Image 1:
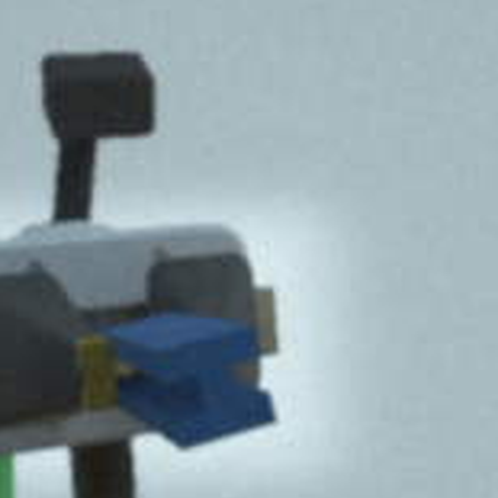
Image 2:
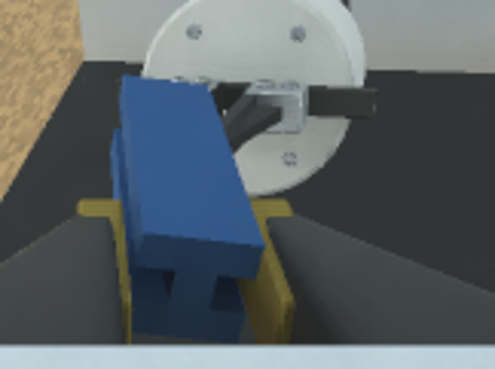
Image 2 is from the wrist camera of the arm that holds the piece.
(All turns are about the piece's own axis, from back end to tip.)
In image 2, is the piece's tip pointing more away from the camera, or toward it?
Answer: Away
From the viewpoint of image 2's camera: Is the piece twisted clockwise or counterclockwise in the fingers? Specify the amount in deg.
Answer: 7.6° clockwise
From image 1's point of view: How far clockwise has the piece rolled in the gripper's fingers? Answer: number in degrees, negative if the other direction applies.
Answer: -7.6
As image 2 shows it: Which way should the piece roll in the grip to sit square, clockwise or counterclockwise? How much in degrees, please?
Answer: 7.6° counterclockwise
